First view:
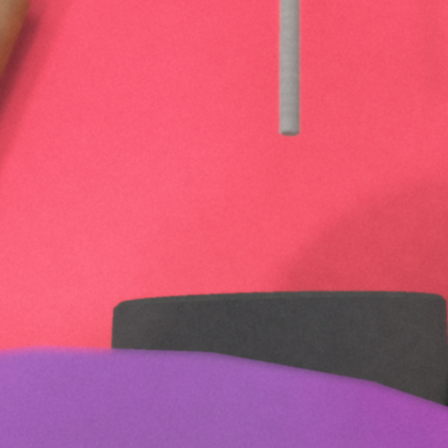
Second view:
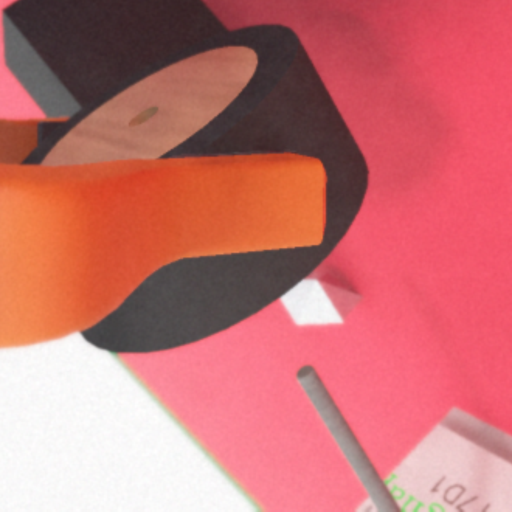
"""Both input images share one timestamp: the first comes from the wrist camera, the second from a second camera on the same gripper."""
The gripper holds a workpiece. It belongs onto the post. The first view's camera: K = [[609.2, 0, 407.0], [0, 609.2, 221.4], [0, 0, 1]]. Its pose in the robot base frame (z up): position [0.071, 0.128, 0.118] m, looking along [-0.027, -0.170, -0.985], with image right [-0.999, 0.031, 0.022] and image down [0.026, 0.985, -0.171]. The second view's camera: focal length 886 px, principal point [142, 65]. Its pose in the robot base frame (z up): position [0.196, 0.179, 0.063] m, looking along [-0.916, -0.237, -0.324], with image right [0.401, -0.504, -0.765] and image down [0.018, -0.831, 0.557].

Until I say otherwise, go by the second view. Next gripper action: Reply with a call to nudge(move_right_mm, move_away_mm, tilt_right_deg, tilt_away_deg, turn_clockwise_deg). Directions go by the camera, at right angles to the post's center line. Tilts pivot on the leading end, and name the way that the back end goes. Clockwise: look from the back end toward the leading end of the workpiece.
nudge(0.5, 0.2, 0, 0, 0)
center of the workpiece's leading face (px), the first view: [288, 300]
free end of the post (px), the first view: [289, 134]
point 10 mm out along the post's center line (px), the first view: [289, 197]
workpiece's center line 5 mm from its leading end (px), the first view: [288, 335]
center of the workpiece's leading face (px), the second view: [218, 237]
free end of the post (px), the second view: [304, 371]
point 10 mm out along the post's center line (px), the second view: [272, 319]
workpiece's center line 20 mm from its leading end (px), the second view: [146, 121]
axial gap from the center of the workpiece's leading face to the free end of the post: 25 mm
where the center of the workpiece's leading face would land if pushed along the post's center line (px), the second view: [301, 373]
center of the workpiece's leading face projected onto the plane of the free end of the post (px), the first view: [288, 133]
